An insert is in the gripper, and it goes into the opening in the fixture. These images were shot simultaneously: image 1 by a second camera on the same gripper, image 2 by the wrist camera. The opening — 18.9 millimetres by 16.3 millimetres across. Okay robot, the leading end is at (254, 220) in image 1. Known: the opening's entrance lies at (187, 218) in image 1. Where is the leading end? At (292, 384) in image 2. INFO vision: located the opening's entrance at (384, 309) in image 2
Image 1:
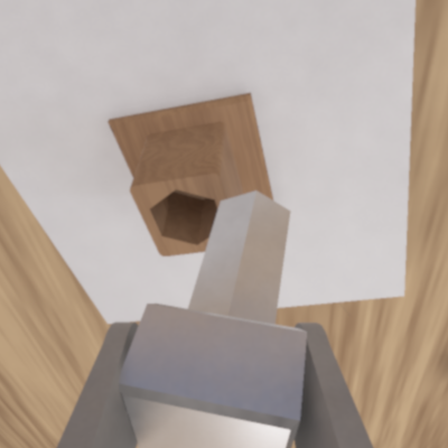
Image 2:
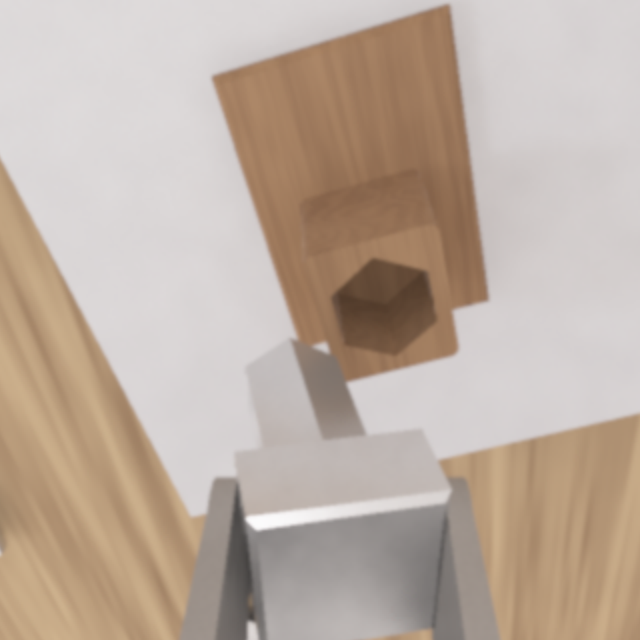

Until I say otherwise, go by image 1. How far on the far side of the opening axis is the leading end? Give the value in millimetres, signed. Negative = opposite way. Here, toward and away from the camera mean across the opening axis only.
-9.5

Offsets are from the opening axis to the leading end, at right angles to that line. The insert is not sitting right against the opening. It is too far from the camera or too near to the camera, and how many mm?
Too near to the camera, by 9.5 mm.

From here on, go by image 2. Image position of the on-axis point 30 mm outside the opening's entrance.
(406, 416)

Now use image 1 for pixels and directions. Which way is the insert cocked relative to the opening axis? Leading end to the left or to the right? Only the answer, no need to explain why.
right

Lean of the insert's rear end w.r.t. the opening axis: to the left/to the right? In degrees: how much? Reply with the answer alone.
left, 8°

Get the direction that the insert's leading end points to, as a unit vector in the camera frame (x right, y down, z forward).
[0.20, -0.68, 0.71]

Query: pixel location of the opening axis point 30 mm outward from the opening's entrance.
(169, 321)

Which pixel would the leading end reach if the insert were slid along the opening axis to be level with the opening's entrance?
(254, 195)

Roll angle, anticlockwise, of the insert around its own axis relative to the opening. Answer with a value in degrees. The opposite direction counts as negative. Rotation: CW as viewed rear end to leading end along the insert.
-14

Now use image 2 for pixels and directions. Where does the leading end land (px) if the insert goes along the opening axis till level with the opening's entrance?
(291, 356)

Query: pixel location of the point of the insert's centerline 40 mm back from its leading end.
(340, 545)

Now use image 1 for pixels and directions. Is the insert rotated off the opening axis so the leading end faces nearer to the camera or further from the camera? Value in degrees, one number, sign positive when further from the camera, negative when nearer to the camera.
-3

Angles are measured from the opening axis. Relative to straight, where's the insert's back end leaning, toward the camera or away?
It's leaning away from the camera.

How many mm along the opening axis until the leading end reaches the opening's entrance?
8.5 mm

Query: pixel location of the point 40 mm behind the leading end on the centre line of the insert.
(215, 397)
